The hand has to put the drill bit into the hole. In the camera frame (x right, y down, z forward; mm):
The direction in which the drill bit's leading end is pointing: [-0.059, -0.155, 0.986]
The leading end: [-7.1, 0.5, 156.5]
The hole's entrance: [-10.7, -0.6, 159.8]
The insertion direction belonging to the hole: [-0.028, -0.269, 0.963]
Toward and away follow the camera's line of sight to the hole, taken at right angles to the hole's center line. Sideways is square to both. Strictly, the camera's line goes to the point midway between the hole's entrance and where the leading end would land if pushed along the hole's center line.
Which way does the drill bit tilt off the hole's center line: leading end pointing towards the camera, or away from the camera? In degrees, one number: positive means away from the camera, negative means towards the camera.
+7

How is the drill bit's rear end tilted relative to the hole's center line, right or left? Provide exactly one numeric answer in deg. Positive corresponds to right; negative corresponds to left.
+1

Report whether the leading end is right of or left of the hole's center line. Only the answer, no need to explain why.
Right
